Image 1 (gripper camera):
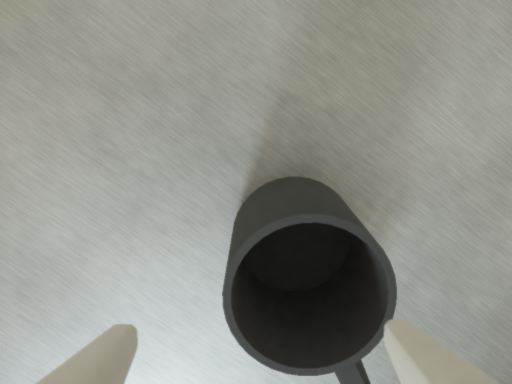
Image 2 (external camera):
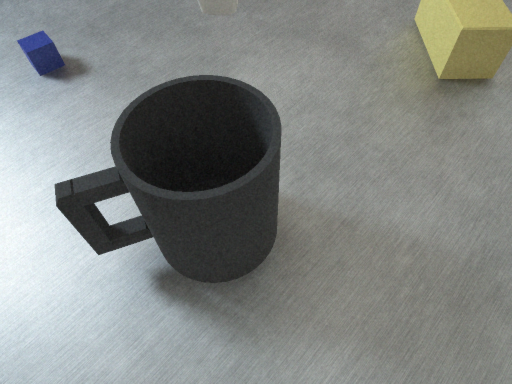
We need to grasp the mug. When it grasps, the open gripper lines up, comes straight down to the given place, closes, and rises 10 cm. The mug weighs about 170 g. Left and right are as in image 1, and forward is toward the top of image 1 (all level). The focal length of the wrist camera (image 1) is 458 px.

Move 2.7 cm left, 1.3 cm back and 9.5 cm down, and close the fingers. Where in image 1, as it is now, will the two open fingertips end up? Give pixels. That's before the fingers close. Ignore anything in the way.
(133, 256) and (270, 253)

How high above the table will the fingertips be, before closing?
4.3 cm

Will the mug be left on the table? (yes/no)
no

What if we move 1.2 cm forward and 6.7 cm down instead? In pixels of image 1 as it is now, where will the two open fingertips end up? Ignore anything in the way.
(178, 223) and (340, 220)

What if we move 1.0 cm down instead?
(146, 317) and (374, 313)

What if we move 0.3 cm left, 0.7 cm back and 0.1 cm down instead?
(130, 359) and (371, 354)
